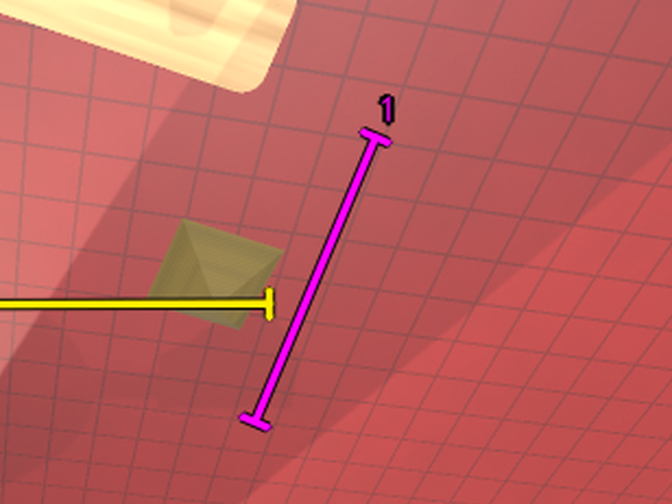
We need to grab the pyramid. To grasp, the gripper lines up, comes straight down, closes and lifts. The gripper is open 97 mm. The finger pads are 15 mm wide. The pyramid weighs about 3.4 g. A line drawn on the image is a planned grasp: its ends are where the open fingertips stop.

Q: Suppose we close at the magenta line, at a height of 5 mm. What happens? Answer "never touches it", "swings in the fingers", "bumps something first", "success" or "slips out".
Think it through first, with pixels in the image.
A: Open fingertips: (255, 422) and (375, 137)
Way in: clear.
Between the pads: nothing. They close 8 mm to the side of it.
Answer: never touches it
